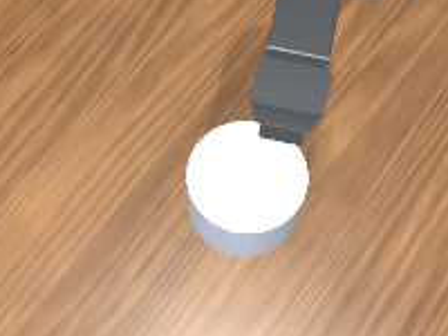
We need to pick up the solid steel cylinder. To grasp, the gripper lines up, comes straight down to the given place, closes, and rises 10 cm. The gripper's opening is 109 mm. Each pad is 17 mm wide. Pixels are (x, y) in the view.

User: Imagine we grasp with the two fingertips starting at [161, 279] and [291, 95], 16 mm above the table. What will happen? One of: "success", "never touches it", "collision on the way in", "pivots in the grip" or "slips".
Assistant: success
